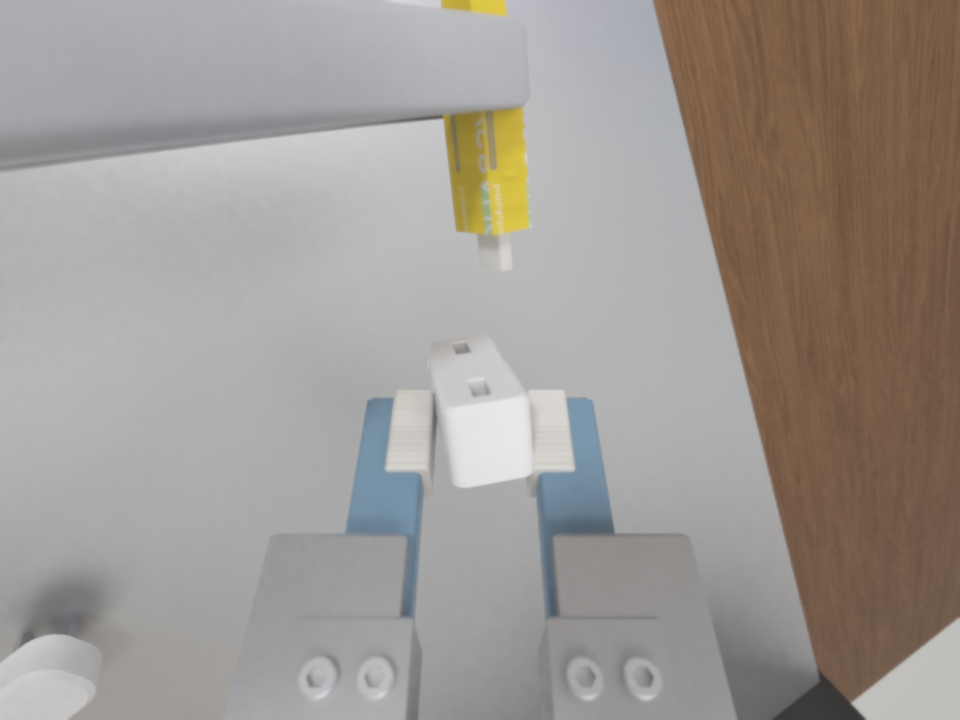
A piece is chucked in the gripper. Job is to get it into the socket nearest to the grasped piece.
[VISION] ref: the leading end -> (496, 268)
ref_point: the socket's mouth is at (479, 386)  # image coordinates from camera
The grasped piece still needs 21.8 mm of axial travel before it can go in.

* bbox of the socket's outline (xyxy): [467, 377, 491, 396]
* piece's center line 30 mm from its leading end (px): (479, 79)
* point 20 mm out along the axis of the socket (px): (468, 283)
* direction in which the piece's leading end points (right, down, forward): [0.10, 0.93, 0.35]
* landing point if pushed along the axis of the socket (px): (505, 381)
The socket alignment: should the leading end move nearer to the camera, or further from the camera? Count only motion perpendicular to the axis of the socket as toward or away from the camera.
nearer
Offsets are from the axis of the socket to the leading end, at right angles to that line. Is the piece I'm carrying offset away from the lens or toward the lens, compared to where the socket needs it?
It's offset away from the lens.
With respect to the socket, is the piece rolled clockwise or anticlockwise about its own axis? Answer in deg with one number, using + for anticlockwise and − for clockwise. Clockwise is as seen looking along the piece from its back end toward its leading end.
24
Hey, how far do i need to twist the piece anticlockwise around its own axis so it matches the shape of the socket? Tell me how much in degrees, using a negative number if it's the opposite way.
-24
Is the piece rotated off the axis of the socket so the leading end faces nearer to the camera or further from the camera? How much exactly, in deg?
nearer, 1°
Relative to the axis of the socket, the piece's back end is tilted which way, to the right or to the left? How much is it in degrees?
0°
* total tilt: 1°
